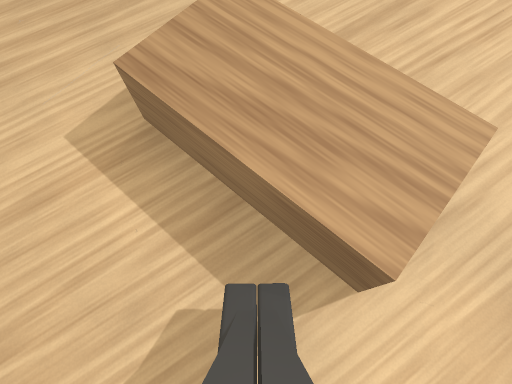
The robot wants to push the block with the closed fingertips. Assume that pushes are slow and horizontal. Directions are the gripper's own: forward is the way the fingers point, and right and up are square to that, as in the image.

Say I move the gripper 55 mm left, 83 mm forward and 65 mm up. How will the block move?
It slides, and turns clockwise by about 15° (seen from above).
